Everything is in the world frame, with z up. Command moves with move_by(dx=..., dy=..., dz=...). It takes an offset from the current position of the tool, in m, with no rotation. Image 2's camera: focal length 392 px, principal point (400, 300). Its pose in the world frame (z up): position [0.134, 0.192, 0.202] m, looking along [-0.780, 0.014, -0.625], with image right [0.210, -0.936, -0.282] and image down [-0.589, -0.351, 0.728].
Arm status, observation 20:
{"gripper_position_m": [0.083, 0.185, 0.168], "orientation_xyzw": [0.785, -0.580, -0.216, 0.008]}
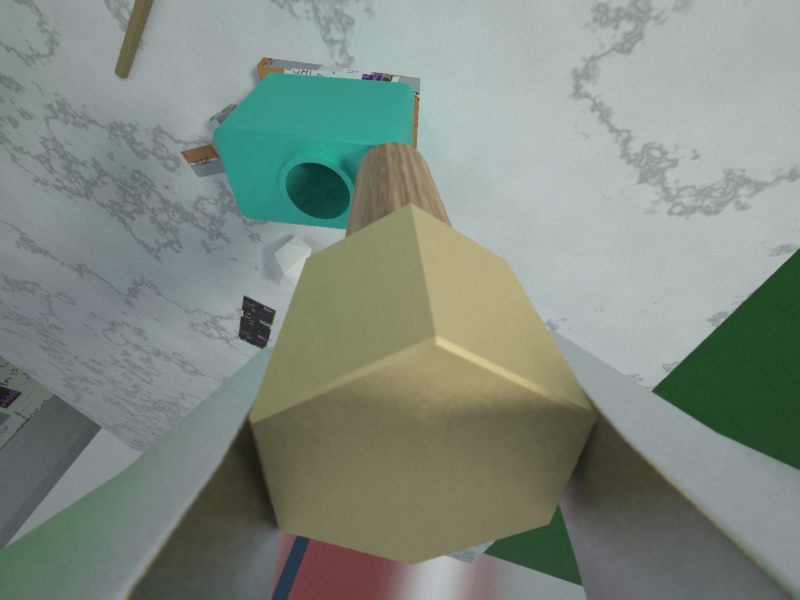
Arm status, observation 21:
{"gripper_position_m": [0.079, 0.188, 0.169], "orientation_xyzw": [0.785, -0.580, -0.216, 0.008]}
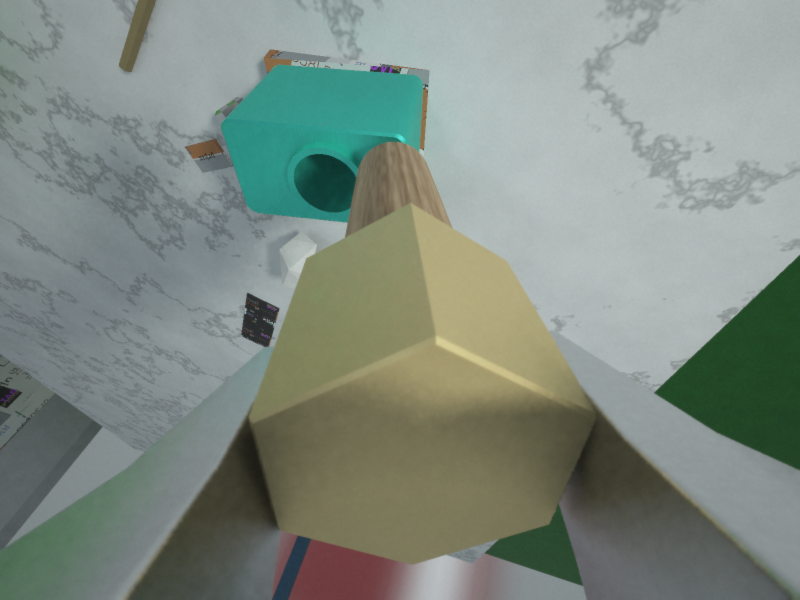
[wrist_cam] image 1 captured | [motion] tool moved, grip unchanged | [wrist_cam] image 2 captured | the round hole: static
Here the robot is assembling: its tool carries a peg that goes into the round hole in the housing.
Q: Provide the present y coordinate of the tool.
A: 0.188
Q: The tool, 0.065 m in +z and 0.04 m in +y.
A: move_by(dx=0.000, dy=0.040, dz=0.065)
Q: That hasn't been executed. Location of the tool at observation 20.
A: [0.083, 0.185, 0.168]
